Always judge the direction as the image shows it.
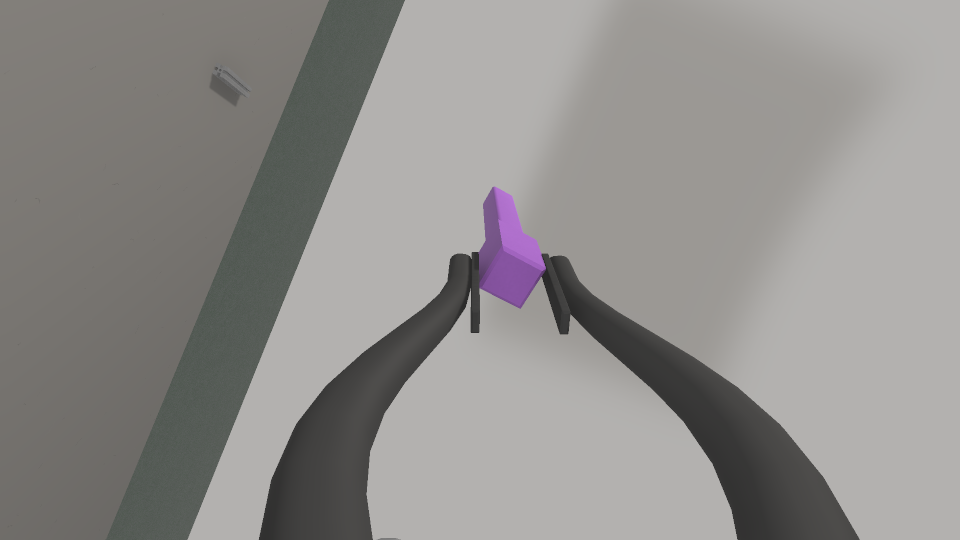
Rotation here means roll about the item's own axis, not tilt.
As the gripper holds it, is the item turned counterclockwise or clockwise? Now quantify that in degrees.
clockwise, 28°
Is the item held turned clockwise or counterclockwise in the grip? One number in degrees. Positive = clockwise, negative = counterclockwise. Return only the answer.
28
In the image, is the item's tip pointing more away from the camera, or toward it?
away
